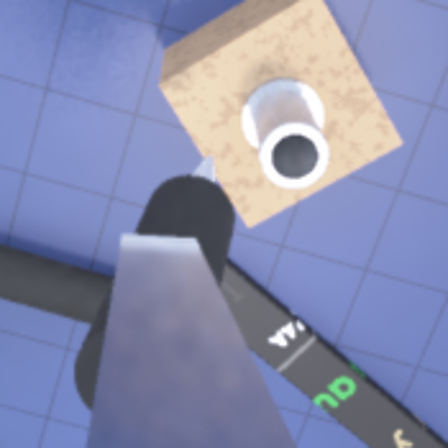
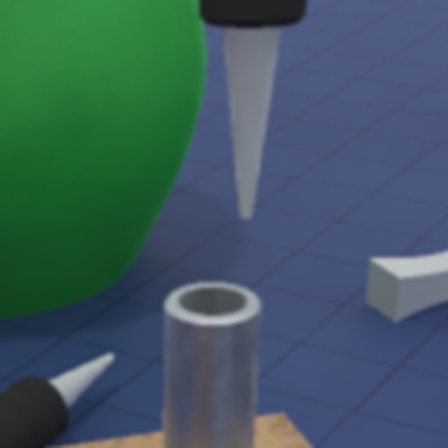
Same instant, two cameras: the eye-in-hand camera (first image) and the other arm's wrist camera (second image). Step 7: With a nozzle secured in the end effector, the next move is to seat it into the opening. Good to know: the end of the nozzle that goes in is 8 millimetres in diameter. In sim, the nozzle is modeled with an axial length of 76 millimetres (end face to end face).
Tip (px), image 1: (209, 160)
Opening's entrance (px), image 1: (294, 156)
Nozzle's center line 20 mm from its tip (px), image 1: (196, 200)
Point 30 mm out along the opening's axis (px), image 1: (312, 213)
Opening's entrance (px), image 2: (212, 301)
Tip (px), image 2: (245, 217)
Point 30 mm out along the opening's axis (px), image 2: (219, 77)
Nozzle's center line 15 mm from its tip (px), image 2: (249, 107)
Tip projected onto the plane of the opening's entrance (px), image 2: (244, 256)
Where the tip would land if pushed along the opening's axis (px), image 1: (209, 150)
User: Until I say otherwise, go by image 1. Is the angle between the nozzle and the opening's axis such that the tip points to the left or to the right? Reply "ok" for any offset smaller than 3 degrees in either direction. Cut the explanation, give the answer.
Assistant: Right
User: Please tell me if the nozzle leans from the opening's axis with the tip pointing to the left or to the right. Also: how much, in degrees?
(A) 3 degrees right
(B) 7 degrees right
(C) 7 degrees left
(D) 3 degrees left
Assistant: B
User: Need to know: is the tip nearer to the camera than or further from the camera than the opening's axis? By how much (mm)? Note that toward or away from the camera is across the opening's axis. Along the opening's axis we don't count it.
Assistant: 4 mm nearer
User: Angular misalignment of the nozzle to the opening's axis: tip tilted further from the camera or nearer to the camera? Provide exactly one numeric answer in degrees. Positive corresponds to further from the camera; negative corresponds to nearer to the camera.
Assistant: 0
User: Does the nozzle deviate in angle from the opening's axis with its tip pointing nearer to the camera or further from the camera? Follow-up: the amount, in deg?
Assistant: 0 degrees
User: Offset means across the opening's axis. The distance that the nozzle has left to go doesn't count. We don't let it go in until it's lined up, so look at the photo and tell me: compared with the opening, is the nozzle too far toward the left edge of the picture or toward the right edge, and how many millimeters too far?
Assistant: Toward the left edge, 16 mm
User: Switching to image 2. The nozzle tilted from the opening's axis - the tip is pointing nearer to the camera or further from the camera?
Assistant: Nearer
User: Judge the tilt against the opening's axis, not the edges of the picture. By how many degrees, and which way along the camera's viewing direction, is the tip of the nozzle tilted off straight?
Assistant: 7° toward the camera
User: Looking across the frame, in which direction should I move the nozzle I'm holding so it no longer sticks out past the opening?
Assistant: To the left.
